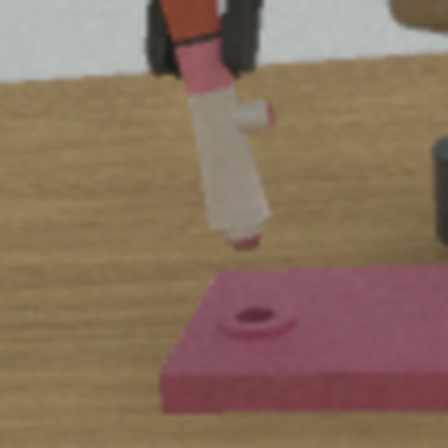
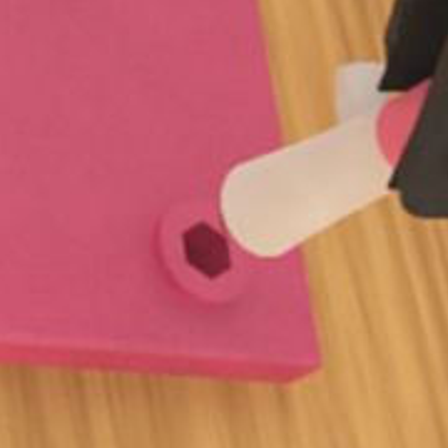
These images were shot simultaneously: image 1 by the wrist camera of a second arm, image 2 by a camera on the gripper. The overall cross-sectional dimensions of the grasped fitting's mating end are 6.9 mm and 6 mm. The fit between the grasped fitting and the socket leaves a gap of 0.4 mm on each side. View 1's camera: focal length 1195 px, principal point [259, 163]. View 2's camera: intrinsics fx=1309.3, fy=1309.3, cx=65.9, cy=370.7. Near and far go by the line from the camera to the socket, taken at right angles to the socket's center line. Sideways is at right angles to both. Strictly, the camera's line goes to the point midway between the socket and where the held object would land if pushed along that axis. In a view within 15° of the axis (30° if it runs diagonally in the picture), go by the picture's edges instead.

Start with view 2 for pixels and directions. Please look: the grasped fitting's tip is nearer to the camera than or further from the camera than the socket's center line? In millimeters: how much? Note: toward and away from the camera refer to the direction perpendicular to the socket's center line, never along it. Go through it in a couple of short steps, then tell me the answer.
View 2: leading end at [234, 221], socket at [206, 250]
View 1: leading end at [246, 248], socket at [256, 314]
Let g be the gap along the axis, d the offset away from view 2's camera, and s the offset downward in view 2
s ≈ -0.9 mm
In view 2 it looks 4.3 mm out along the axis: 0.69 g + 0.72 d = 4.3
In view 1 it looks 11.3 mm out along the axis: 0.93 g - 0.33 d - 0.13 s = 11.3
Solving: g = 10.6 mm, d = -4.1 mm
Final answer: Nearer, 4.1 mm
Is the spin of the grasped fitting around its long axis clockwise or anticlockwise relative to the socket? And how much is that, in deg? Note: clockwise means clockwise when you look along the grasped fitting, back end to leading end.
Clockwise, 2°
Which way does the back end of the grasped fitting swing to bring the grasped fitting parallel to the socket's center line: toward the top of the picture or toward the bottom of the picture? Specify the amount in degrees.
Up, 6°
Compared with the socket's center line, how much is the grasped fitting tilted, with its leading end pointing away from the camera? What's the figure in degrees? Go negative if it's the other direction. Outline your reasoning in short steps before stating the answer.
Leading end at [234, 221]
20 mm back along its center line: [352, 164]
If it were straight, that would be at [354, 140]
The difference has a component of 13.4 px nearer to the camera
At about 6.54 px/mm, that's 13.4 / 6.54 = 2.0 mm
Its back end leans asin(2.0 / 20) = 6° that way, so its leading end points further from the camera
Final answer: 6
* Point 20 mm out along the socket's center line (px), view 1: [245, 201]
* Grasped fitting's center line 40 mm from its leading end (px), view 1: [193, 16]
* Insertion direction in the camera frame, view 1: [0.08, 0.97, 0.24]
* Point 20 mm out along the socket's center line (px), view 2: [314, 178]
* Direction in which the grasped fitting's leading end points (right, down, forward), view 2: [-0.47, 0.18, 0.86]
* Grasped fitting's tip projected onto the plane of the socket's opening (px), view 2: [181, 257]
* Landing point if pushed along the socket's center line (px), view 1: [251, 306]
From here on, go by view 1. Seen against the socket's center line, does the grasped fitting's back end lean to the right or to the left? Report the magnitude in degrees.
Left, 7°
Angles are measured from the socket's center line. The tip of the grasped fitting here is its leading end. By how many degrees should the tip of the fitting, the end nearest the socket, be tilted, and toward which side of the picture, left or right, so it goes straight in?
7° to the left
